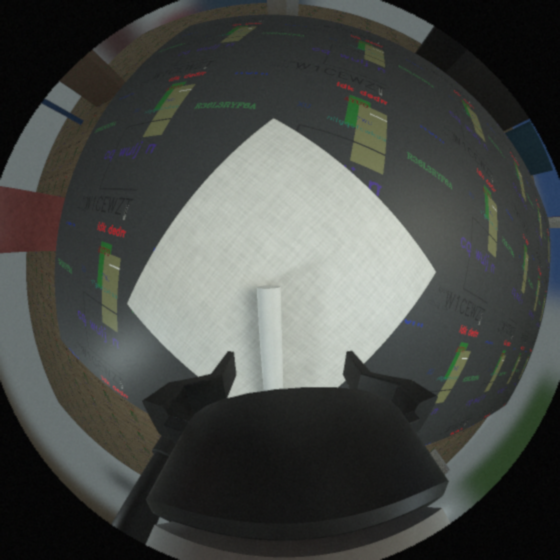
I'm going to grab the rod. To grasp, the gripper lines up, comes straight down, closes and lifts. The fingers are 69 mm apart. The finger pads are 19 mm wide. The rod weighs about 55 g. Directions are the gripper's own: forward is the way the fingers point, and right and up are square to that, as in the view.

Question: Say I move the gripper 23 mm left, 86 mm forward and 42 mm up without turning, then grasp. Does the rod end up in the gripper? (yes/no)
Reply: yes

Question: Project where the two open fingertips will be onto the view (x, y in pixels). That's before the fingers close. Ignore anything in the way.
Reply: (232, 281) and (299, 282)

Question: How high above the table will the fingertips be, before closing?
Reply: 8 mm

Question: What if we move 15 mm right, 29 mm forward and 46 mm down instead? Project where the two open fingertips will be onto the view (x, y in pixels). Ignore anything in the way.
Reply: (265, 390) and (344, 387)

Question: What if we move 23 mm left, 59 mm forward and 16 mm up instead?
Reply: (225, 312) and (301, 313)

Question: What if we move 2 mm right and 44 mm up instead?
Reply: (233, 295) and (355, 295)

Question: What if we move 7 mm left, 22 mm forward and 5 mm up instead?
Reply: (233, 342) and (327, 343)
